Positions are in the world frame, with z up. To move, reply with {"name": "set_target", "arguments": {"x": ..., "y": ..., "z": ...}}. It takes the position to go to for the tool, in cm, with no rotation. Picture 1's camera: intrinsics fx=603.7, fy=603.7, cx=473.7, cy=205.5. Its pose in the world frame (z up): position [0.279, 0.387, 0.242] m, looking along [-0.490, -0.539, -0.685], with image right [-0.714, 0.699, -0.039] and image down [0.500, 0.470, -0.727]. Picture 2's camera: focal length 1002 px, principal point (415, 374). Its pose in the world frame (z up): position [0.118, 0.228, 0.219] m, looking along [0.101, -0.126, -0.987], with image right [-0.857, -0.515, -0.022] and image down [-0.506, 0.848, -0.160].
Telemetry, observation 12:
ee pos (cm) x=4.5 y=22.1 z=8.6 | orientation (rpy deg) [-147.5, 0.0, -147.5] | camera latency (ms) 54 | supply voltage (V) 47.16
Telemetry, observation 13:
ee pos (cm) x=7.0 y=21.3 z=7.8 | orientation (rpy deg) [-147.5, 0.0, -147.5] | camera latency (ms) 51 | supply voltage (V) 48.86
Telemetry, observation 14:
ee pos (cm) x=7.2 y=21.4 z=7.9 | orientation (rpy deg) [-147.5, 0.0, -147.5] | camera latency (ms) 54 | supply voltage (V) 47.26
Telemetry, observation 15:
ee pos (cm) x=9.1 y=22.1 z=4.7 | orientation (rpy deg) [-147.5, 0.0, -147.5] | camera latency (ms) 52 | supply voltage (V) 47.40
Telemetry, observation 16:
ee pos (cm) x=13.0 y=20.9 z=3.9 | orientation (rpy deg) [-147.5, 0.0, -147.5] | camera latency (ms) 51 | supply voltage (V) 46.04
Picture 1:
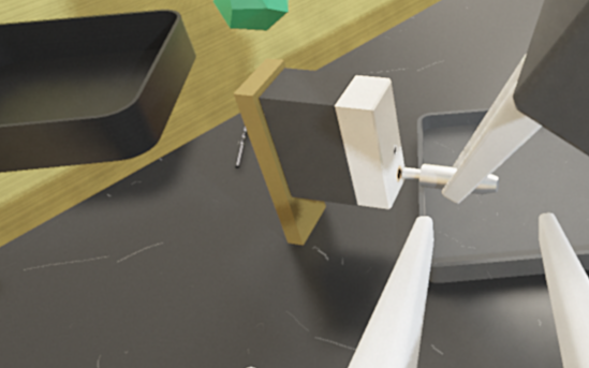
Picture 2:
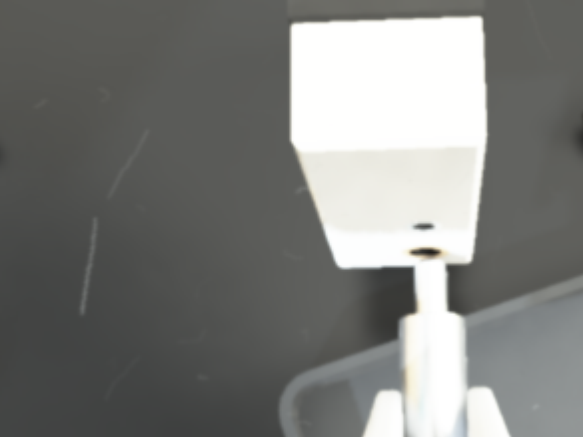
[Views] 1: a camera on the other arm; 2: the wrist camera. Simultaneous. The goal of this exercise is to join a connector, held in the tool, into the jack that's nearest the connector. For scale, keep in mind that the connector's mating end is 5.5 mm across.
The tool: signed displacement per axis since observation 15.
x=3.9 y=-1.2 z=-0.8
